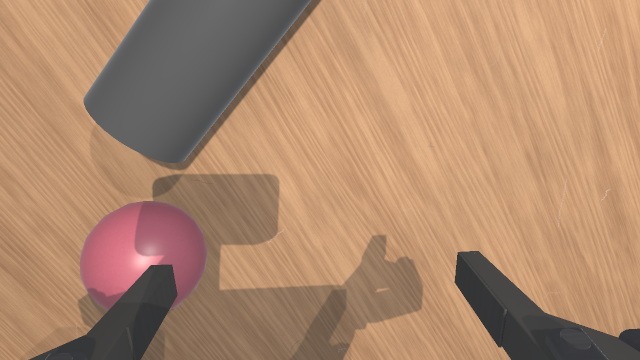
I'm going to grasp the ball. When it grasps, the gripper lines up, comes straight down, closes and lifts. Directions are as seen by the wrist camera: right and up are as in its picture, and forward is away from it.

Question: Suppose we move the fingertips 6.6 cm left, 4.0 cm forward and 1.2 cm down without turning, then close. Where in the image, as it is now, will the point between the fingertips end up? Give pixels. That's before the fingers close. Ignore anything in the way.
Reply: (149, 276)

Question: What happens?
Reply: It's held firmly, and lifts cleanly.

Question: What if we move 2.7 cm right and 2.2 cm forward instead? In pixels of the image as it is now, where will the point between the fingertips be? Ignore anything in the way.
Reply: (396, 256)

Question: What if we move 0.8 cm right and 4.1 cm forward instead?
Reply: (337, 246)

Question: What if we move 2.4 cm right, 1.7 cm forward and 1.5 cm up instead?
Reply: (389, 213)

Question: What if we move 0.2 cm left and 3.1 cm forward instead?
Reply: (312, 251)

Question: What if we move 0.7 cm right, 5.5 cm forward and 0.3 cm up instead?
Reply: (333, 232)
